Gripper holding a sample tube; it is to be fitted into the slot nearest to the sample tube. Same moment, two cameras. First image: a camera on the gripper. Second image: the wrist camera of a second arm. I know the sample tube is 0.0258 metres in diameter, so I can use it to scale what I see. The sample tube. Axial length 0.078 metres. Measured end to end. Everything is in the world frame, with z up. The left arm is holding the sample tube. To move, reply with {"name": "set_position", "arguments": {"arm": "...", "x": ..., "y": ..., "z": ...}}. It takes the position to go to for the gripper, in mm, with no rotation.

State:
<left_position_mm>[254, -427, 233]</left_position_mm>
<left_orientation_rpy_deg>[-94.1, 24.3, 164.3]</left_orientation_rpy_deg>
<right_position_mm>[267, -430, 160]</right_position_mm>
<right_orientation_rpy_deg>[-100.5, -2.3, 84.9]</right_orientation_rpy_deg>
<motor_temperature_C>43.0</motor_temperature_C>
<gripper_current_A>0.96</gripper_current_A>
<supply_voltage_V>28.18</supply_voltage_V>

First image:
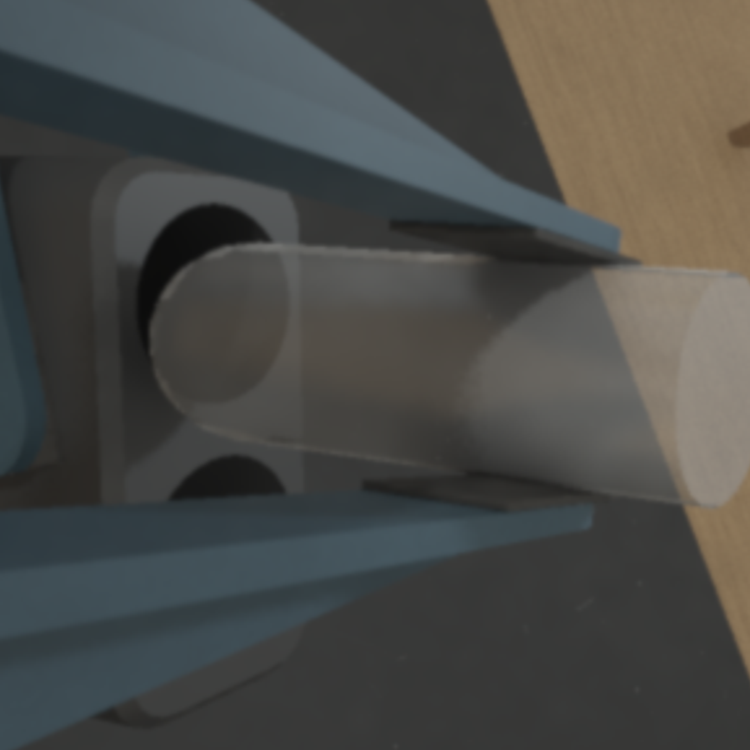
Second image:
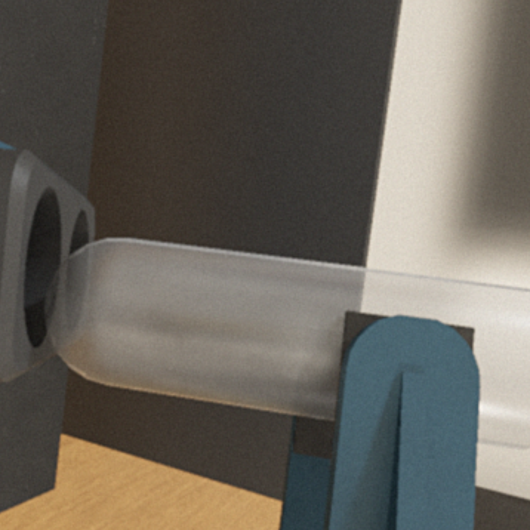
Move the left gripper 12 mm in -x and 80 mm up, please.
{"name": "set_position", "arguments": {"arm": "left", "x": 242, "y": -427, "z": 313}}
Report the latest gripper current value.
0.96 A
